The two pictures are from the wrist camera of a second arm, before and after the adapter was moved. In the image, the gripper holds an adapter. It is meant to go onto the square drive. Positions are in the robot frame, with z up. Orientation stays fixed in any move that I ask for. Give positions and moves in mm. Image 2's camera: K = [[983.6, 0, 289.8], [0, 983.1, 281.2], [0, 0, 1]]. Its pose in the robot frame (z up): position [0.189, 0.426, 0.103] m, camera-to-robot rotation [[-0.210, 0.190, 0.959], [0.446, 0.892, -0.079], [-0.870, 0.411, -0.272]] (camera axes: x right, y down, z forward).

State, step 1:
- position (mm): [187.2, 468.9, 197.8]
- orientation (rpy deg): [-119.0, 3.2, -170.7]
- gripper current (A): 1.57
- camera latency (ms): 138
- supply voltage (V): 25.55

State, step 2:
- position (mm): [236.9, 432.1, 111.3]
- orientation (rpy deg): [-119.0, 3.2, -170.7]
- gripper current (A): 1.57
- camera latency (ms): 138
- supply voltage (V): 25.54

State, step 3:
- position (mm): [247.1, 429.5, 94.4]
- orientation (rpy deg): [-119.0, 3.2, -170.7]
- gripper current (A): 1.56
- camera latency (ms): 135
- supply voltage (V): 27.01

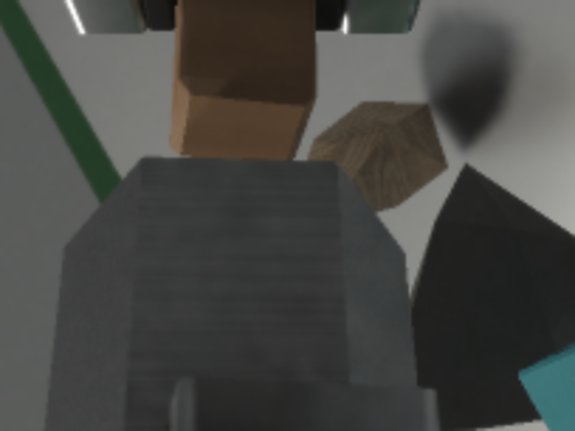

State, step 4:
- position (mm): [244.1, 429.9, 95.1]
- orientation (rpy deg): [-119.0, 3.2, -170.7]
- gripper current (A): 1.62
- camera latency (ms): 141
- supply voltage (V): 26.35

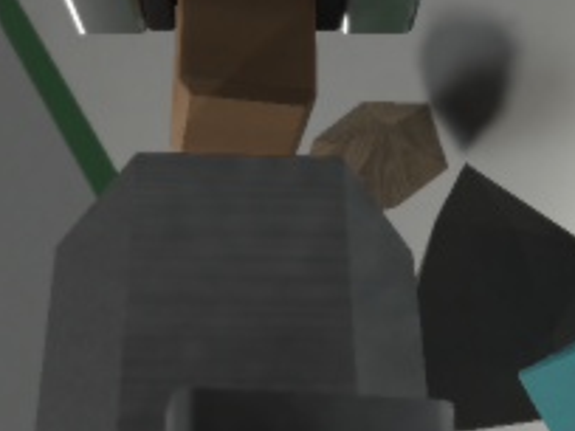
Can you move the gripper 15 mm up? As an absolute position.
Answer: [244.1, 429.9, 110.1]
